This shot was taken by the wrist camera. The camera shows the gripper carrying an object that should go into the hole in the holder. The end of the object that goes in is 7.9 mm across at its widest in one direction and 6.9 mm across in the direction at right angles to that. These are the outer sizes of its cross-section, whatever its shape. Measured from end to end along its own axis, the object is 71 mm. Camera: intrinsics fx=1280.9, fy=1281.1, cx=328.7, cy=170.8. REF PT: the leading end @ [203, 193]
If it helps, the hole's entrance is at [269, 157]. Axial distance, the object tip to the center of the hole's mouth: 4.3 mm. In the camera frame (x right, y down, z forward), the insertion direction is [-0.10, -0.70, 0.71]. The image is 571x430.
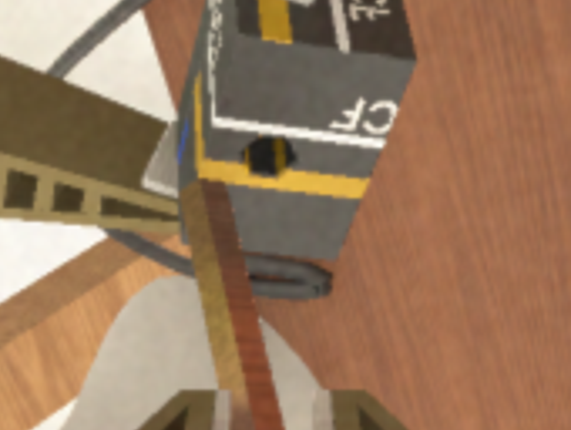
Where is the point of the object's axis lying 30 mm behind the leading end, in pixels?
[241, 359]
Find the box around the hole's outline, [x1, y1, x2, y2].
[242, 138, 296, 176]
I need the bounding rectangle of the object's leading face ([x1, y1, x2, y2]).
[182, 178, 225, 208]
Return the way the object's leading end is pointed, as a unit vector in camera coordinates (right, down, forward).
[-0.23, -0.70, 0.67]
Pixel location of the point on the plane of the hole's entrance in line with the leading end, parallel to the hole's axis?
[202, 172]
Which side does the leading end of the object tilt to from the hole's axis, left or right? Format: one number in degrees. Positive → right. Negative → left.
-7
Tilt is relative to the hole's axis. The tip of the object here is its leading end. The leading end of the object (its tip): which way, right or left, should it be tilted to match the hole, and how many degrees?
Right, 7°
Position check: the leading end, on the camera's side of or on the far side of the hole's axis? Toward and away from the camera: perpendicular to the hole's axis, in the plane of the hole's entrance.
far side
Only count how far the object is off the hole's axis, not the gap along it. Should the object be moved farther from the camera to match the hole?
No
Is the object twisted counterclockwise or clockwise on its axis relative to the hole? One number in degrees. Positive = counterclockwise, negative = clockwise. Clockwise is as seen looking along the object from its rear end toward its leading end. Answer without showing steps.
-8
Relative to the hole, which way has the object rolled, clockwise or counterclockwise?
clockwise
